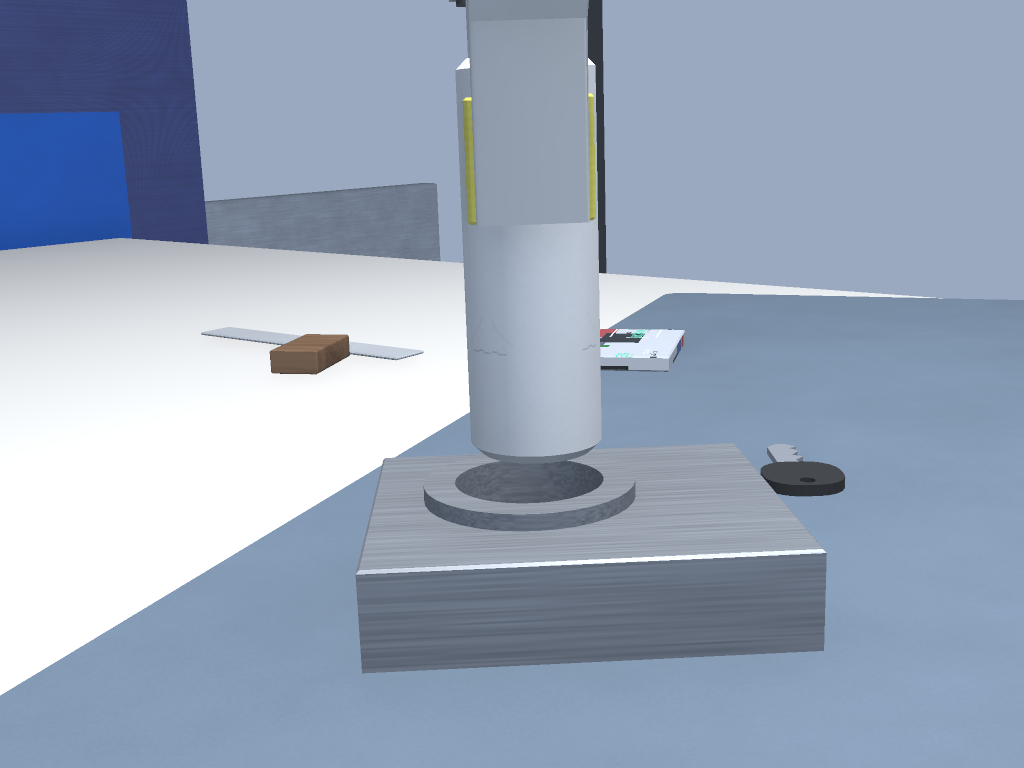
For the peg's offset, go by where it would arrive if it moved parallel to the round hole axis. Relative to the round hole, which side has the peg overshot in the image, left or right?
Right
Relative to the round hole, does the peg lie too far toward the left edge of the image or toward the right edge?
It lies too far toward the right edge.
